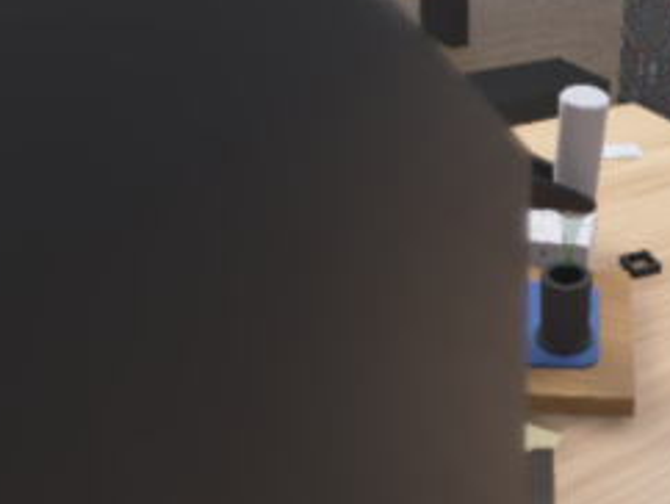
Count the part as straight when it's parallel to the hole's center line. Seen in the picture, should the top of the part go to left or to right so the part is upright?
left
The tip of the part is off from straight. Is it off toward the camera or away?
away
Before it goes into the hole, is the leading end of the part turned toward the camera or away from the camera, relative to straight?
away
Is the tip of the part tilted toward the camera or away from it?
away
